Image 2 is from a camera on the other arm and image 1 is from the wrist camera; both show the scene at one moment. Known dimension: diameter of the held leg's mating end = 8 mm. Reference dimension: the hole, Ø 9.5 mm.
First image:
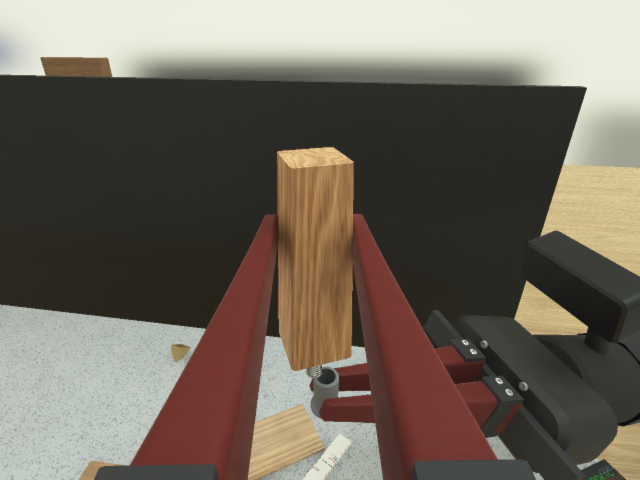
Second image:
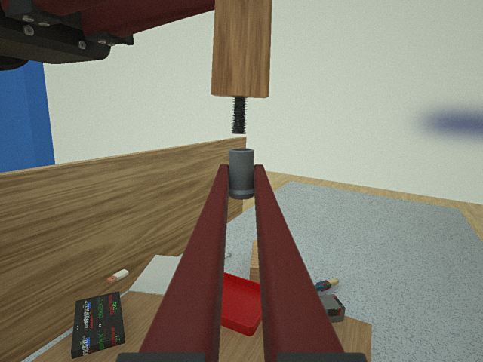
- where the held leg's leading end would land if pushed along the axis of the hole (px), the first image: (313,382)
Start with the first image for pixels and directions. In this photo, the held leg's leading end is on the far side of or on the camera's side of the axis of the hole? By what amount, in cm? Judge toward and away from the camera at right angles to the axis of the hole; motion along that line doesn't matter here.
camera's side, 0.4 cm
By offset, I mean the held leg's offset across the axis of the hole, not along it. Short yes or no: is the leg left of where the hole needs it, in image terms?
Yes
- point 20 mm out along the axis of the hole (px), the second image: (241,107)
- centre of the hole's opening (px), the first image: (326,376)
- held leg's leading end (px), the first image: (313,371)
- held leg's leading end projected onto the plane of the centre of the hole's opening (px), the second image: (238,147)
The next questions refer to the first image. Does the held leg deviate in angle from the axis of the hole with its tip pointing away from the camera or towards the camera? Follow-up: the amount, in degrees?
towards, 2.6 degrees
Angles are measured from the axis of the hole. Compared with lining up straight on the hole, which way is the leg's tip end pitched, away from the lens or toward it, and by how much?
Toward the lens, 2.6°
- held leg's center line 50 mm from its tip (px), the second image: (242,25)
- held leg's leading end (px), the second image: (238,133)
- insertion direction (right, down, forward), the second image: [0.00, 0.97, 0.24]
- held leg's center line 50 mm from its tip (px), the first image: (313,283)
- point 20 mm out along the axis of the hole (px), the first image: (326,347)
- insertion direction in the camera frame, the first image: [-0.01, 0.86, 0.51]
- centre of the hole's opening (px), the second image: (241,149)
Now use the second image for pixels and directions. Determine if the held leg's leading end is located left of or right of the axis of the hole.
left
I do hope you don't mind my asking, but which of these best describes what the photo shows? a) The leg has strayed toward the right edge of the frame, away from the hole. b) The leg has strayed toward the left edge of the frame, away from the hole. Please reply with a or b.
b
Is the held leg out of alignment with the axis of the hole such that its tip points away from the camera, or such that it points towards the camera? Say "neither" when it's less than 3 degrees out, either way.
neither
